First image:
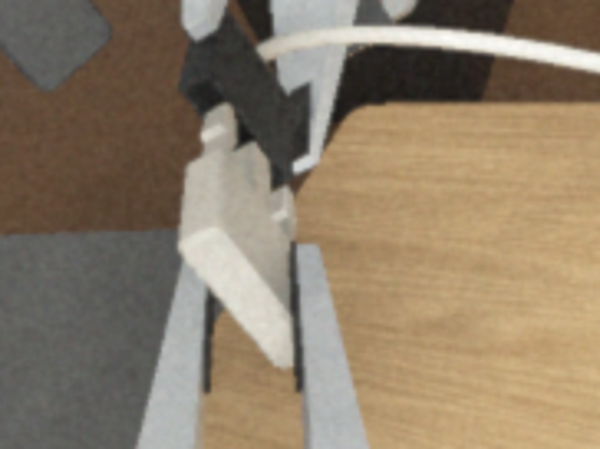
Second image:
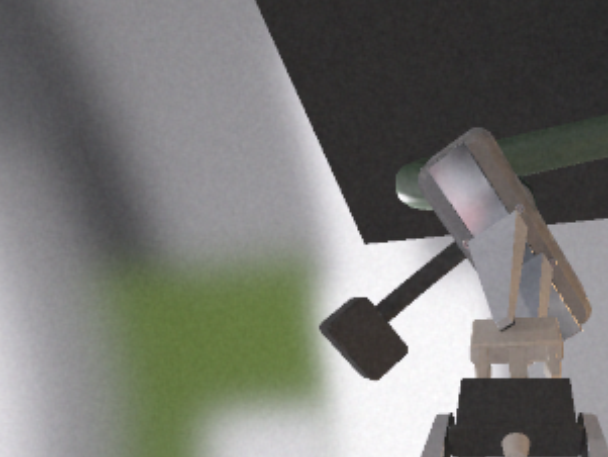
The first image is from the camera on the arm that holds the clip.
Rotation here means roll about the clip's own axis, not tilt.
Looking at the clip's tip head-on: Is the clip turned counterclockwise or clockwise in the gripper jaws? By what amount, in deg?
31 degrees clockwise

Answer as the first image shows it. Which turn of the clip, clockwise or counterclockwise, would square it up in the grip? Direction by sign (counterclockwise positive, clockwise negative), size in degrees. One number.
-31

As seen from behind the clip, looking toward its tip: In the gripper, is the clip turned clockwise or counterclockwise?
Counterclockwise
